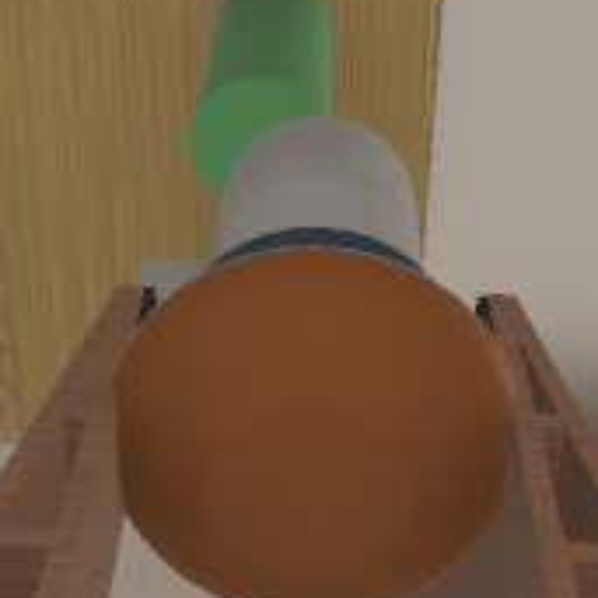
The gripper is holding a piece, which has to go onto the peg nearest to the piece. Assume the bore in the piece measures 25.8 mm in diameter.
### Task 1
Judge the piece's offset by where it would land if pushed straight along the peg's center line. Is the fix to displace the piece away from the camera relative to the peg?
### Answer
Yes
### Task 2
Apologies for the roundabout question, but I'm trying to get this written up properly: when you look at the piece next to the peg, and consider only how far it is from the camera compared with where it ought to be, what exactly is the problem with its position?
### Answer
It's too close to the camera
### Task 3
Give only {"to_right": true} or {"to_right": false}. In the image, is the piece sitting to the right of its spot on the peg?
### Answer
{"to_right": true}
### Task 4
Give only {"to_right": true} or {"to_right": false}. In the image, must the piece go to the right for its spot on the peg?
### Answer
{"to_right": false}
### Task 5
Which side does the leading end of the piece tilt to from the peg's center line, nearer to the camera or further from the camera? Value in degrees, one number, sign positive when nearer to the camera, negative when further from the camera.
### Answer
-5
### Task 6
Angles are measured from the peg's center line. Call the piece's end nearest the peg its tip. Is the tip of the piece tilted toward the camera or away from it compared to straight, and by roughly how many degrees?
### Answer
Away from the camera, 5°
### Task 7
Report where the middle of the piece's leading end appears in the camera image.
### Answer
(318, 204)
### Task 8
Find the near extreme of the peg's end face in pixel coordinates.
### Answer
(263, 78)
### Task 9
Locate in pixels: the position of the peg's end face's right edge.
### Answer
(330, 149)
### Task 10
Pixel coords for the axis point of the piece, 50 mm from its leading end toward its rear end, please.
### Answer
(314, 356)
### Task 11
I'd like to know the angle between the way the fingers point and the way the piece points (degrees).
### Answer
6 deg
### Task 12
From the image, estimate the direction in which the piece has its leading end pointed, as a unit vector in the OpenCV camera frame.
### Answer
[0.02, -0.43, 0.90]
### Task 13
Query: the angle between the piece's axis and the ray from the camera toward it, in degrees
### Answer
22 deg
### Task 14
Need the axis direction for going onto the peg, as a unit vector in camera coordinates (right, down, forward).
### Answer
[0.02, -0.51, 0.86]
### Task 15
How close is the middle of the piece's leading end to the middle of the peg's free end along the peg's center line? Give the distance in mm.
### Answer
26.2 mm
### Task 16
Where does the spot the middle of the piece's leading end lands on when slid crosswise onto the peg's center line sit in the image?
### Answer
(251, 214)
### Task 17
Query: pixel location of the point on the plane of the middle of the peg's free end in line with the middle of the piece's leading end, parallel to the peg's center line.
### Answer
(320, 136)
